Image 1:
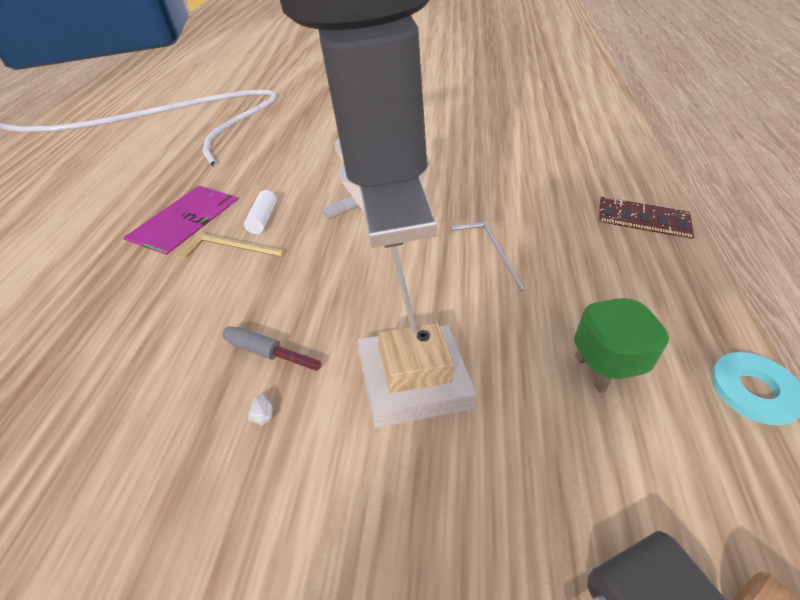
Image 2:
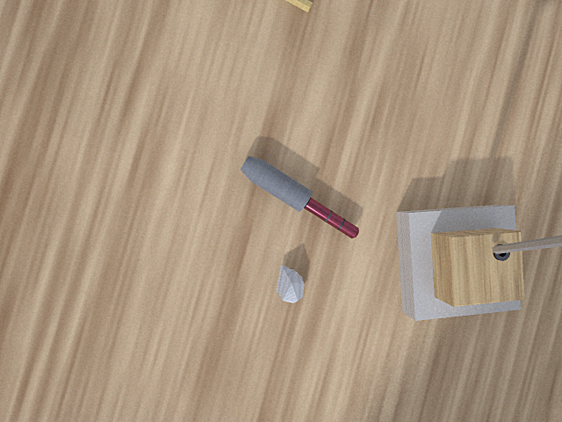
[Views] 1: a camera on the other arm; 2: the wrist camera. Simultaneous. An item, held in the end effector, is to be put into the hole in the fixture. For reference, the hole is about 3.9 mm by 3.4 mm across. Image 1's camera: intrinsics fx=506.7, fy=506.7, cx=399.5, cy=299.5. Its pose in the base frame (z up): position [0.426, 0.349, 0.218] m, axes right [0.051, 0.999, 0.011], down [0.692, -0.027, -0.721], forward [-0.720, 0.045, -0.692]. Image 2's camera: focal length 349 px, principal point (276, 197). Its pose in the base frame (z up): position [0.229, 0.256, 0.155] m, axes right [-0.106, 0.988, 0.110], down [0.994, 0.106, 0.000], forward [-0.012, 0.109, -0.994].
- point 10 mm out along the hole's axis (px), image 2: (521, 256)
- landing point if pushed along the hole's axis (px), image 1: (414, 333)
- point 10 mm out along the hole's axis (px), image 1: (424, 322)
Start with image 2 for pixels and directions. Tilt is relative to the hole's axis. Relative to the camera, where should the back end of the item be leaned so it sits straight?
Away from the camera
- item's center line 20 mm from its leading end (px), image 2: (523, 246)
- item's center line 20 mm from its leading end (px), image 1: (407, 301)
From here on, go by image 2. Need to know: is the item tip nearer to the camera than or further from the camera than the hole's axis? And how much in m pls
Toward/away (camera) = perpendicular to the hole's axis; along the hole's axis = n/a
nearer, 0.0047 m
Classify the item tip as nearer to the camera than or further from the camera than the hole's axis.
nearer
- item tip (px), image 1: (414, 331)
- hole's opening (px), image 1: (423, 334)
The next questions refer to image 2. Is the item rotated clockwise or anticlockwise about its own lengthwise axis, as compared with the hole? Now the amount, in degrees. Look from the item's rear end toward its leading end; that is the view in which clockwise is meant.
Hard to tell from this view: probably between 8 deg clockwise and 24 deg anticlockwise. A closer look or another angle would help.
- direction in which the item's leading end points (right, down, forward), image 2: [0.09, 0.22, 0.97]
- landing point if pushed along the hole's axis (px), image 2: (493, 249)
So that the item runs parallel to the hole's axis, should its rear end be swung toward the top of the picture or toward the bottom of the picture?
down
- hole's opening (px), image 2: (502, 252)
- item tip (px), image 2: (495, 249)
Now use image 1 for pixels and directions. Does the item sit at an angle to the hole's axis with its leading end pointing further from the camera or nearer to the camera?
nearer
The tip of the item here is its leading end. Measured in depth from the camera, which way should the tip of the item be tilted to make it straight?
Away from the camera
